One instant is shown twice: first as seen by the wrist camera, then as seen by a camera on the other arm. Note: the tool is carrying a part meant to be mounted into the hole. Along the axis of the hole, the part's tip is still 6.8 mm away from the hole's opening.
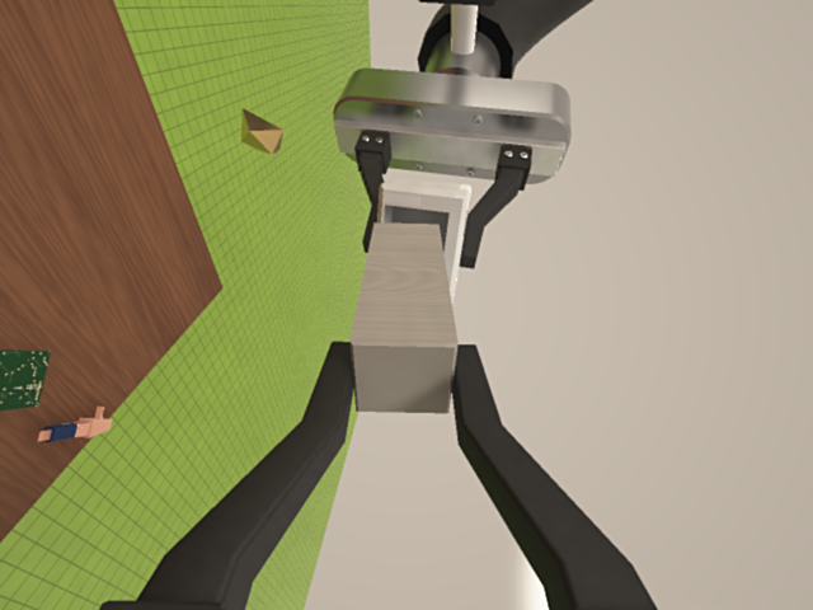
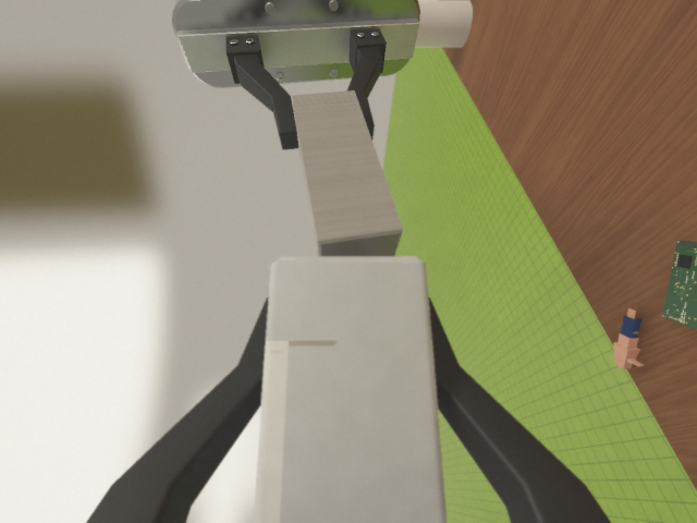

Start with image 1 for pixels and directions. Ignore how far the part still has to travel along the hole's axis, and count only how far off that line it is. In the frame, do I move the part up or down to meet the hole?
up
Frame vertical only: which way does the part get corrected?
Toward the top
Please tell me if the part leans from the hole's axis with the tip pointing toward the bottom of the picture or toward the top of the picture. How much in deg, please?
Up, 14 deg
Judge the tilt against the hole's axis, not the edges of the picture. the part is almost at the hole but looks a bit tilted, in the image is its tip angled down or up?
its tip is angled up.
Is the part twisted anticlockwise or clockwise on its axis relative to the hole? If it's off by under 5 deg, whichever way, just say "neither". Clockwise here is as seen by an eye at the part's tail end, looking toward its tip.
neither
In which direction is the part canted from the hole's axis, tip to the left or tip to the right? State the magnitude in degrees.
Left, 9 deg
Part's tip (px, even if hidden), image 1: (406, 251)
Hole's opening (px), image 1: (413, 241)
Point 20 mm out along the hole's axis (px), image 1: (405, 250)
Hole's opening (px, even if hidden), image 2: (354, 276)
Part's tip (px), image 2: (358, 259)
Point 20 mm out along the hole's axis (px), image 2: (353, 220)
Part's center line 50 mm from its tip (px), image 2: (334, 160)
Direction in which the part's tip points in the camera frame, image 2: [0.19, 0.85, -0.49]
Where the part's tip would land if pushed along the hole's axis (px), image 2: (359, 278)
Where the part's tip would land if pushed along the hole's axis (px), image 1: (408, 248)
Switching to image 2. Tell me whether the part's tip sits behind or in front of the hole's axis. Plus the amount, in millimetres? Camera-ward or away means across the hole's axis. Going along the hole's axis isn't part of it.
Behind, 3.7 mm
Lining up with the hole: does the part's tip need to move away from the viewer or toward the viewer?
Toward
